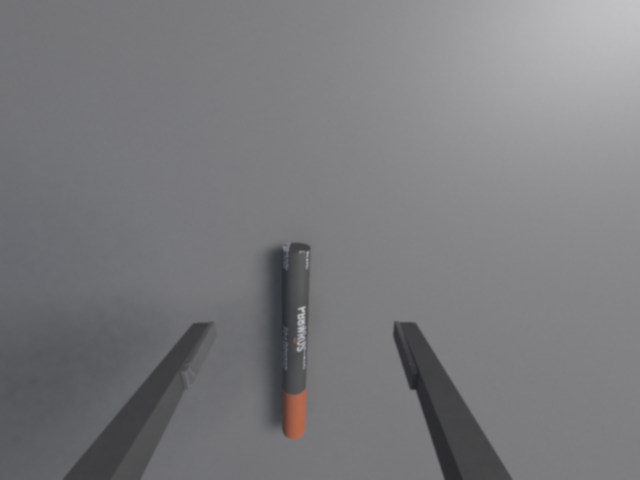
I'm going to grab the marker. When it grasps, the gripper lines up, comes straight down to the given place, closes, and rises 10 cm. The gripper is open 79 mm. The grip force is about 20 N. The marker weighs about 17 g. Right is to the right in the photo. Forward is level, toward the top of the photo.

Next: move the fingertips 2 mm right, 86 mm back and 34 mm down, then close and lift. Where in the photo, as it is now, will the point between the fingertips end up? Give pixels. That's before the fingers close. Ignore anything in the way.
(313, 408)

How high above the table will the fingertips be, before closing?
21 mm

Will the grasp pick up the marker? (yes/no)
no
